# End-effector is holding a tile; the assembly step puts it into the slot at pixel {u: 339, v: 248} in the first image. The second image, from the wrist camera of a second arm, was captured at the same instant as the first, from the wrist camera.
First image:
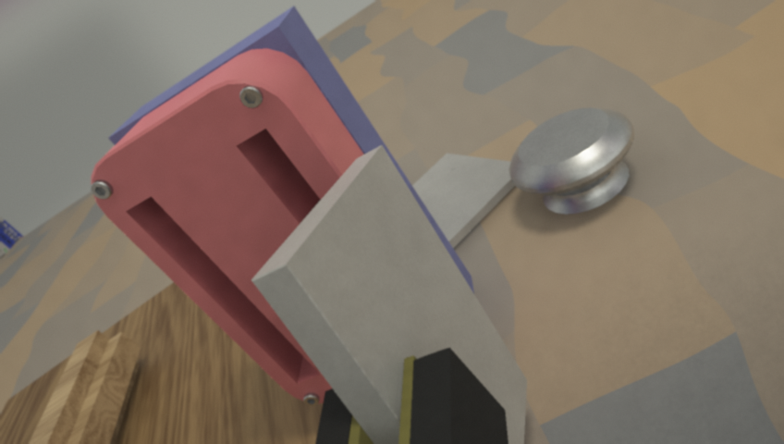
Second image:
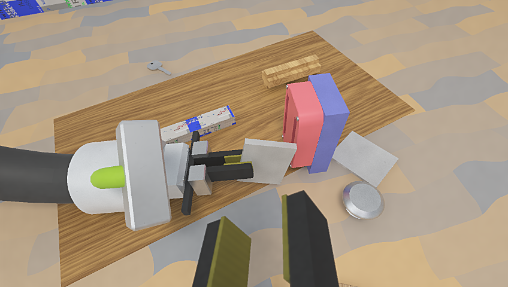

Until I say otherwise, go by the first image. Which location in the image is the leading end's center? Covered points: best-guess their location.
[447, 275]

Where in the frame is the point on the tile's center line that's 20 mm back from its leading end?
[430, 330]

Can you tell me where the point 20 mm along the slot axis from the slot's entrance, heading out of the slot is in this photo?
[329, 306]

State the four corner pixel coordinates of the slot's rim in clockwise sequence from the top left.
[236, 145], [265, 128], [422, 332], [396, 342]

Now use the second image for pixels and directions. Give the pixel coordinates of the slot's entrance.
[292, 140]

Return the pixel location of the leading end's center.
[287, 165]

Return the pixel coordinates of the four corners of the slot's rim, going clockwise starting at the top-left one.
[294, 115], [296, 122], [290, 160], [289, 155]

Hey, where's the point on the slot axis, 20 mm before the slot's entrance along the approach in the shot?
[273, 143]

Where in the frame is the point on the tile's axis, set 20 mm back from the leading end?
[268, 164]

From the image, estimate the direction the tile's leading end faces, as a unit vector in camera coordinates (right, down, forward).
[0.99, 0.10, 0.13]

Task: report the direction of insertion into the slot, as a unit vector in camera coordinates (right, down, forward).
[0.99, -0.14, 0.05]

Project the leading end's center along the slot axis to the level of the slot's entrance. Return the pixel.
[296, 164]

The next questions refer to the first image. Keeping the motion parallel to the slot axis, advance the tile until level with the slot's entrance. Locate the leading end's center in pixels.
[444, 250]

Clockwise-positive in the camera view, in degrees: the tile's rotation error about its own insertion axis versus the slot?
-2°

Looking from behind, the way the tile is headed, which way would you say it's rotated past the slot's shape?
Counterclockwise.

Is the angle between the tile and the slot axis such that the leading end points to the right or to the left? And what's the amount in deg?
13° right

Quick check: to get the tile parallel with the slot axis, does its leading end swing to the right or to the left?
left

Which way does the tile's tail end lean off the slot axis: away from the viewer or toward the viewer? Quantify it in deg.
6° toward

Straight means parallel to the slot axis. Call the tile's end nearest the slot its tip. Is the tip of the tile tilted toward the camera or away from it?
away
